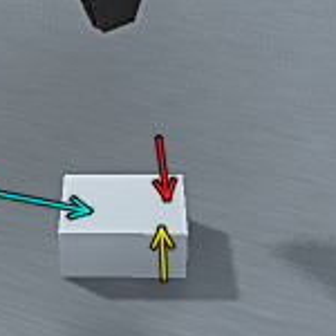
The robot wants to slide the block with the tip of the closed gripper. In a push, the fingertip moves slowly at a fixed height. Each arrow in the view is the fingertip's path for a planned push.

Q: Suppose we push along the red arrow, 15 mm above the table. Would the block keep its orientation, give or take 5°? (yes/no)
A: no
